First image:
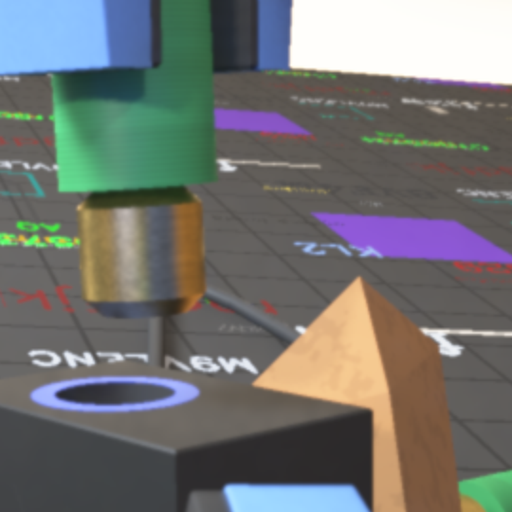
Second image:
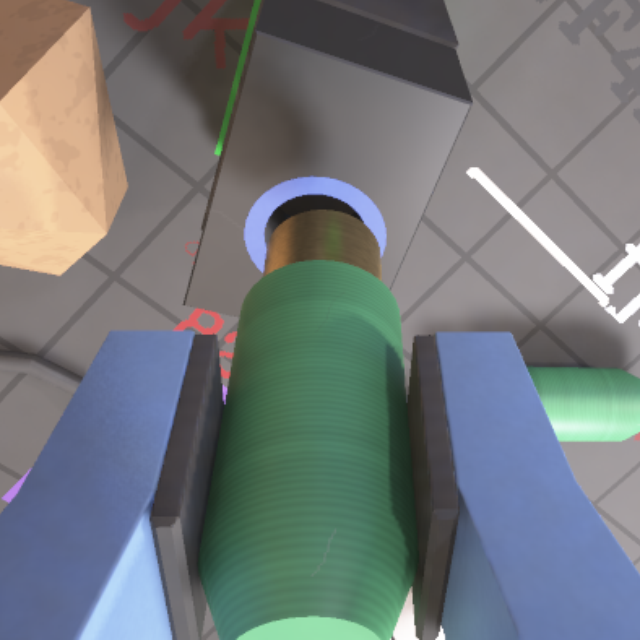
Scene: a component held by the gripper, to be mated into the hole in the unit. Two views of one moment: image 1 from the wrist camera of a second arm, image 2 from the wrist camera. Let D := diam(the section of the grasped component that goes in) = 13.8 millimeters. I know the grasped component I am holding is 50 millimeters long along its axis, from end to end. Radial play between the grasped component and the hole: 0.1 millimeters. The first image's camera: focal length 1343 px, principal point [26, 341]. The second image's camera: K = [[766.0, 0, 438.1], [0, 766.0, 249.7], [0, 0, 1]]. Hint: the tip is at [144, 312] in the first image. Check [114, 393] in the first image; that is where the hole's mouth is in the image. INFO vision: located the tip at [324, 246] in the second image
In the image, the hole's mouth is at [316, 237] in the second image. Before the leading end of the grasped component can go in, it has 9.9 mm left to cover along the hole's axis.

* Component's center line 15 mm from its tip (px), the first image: [137, 177]
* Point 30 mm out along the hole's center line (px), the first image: [108, 130]
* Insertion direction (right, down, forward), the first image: [0.04, 0.99, 0.16]
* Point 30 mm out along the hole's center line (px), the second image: [307, 394]
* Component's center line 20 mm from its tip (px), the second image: [319, 362]
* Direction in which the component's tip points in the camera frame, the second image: [-0.09, -0.60, 0.79]
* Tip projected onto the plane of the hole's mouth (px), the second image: [326, 205]
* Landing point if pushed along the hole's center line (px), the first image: [146, 400]
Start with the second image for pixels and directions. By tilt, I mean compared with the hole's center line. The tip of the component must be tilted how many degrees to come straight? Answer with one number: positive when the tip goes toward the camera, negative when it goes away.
-2.3°
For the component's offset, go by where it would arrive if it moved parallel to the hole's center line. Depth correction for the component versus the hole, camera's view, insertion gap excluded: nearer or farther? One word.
farther
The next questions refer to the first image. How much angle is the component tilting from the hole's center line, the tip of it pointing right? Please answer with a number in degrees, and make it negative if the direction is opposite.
1.8
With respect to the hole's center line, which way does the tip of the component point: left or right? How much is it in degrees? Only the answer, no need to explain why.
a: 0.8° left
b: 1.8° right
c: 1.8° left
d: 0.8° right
b
